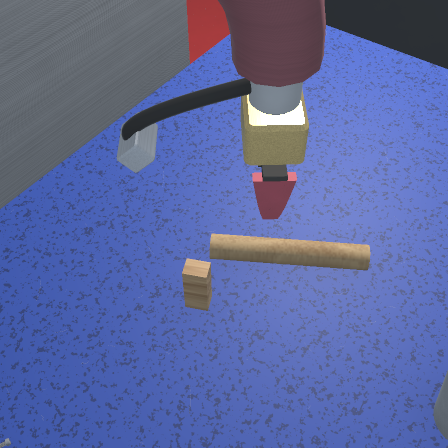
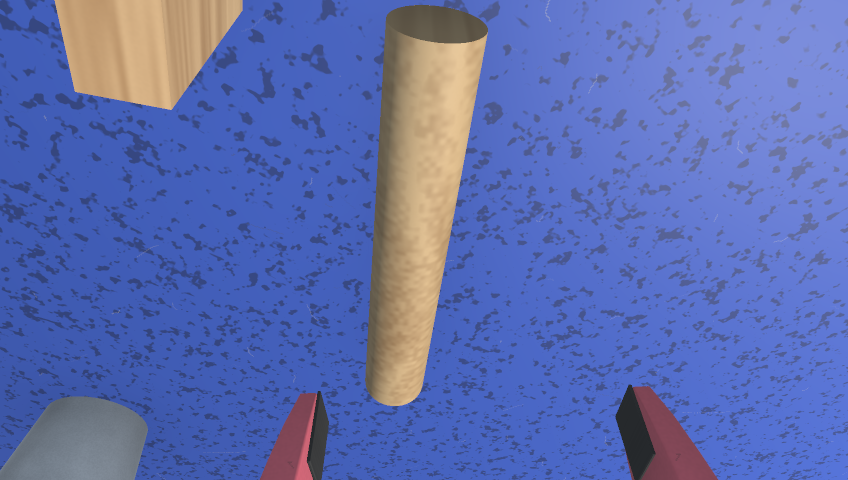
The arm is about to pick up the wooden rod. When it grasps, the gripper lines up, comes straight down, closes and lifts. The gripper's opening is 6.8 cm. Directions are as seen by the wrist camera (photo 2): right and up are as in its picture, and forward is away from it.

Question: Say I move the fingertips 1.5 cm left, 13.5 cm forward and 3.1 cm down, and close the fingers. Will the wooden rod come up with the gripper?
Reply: Yes.

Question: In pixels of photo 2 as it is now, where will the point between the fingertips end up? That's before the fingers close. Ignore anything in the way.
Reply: [416, 382]

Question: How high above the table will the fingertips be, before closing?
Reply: 1.4 cm
